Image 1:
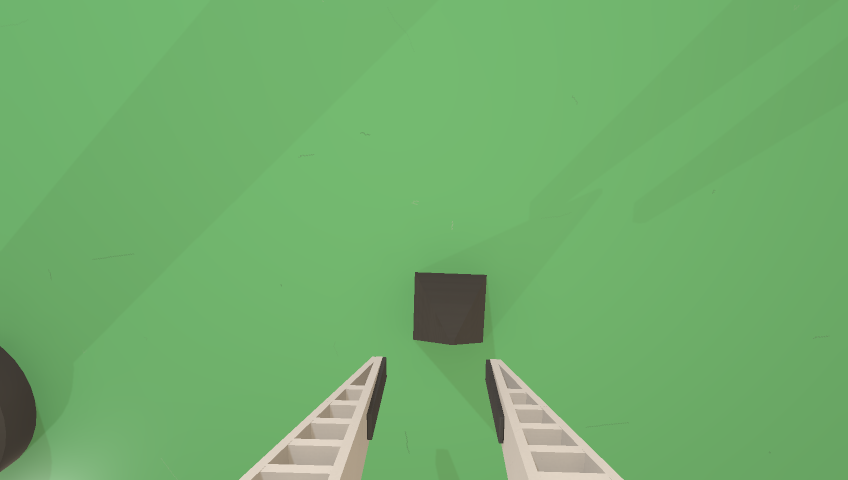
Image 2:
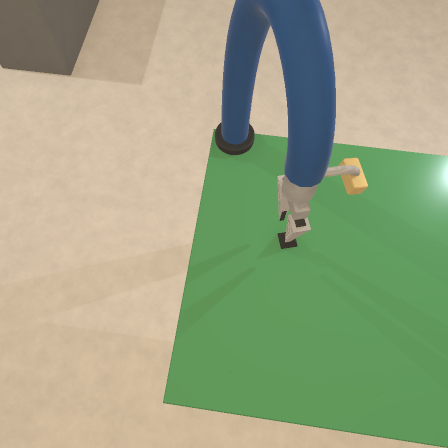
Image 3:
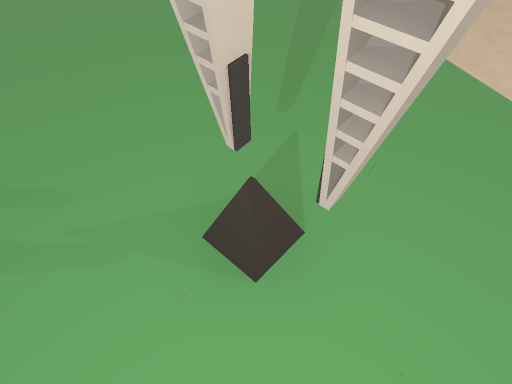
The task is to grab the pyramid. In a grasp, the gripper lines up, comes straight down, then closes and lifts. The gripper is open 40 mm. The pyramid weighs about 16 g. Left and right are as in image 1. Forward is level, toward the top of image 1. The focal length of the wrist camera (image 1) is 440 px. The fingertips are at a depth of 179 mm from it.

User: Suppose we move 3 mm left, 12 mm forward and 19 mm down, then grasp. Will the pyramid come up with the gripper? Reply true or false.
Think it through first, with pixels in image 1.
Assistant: Open fingertips: (385, 322) and (475, 324)
Their height above the table: 24 mm
Way in: clear.
The fingers overlap it by 18 mm from their tips.
Width at the pads: 15 mm
Once gripped, the pads press on it about 20° from head-on.
Weight: about 16 g
Center of mass: (449, 315), 1 mm horizontally from the middle of where it's gripped
The pads can hold that.
Answer: true
